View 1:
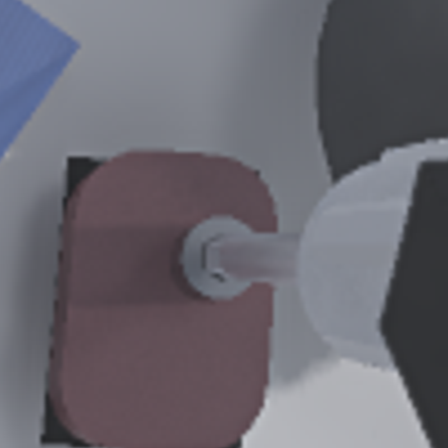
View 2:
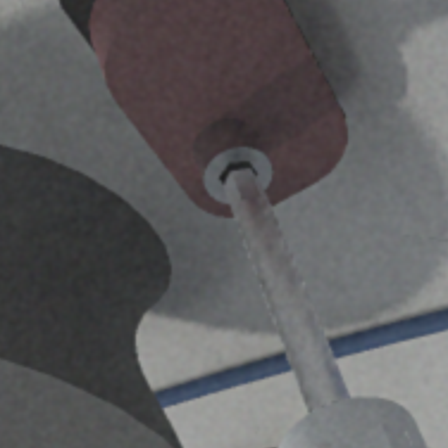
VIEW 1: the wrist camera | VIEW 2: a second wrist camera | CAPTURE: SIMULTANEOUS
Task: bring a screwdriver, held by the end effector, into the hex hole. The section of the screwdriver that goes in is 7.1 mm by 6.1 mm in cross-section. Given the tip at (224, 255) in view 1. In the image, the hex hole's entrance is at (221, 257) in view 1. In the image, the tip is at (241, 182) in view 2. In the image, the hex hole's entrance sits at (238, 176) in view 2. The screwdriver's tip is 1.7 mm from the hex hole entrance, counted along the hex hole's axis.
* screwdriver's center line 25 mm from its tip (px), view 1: (270, 257)
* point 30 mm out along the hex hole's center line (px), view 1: (280, 235)
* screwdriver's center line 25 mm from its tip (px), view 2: (273, 262)
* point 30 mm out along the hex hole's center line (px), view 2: (283, 286)
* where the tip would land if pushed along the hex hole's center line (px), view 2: (239, 177)
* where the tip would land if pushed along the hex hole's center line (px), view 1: (221, 256)
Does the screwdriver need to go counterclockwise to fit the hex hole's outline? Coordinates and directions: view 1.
No
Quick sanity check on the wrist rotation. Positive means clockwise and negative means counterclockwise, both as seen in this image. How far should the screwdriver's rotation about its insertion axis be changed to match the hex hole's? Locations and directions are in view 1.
7°
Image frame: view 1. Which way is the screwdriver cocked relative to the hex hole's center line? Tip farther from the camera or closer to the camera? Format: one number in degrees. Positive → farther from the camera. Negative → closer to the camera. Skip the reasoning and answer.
3
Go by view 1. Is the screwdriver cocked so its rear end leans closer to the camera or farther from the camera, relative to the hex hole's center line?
closer
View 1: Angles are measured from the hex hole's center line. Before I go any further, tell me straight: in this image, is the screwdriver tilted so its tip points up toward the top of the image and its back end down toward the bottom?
Yes
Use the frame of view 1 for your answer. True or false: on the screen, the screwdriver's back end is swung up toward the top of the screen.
False
